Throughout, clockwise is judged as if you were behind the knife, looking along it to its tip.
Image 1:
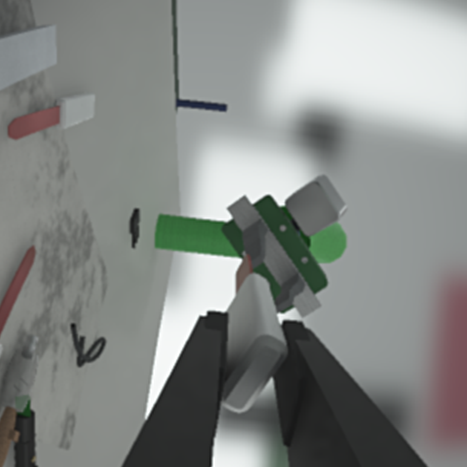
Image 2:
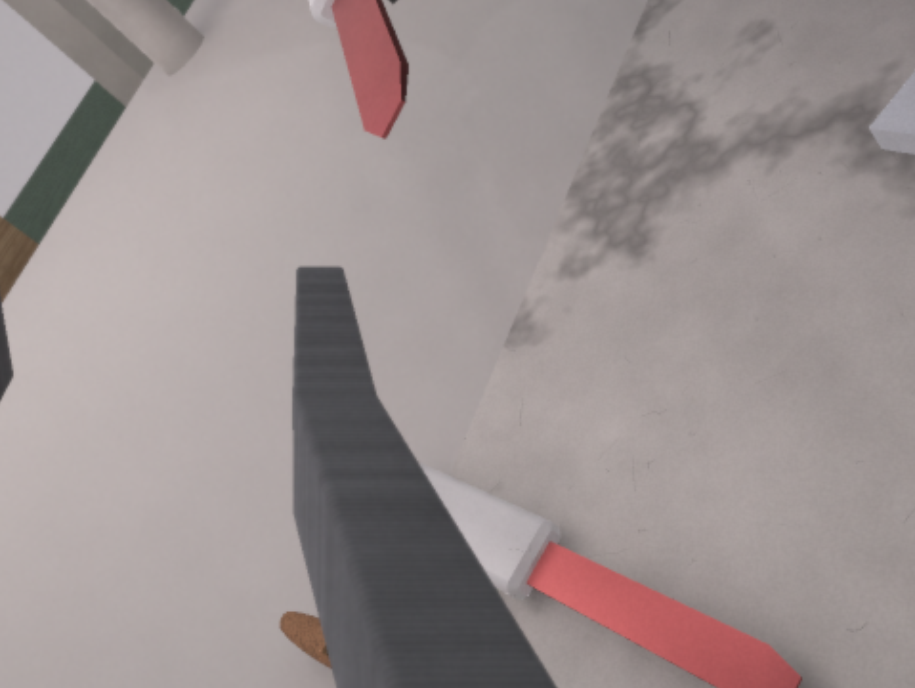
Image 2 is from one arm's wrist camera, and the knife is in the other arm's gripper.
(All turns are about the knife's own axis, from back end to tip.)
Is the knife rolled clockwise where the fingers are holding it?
Yes
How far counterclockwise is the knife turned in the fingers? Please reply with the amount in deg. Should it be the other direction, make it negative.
-23
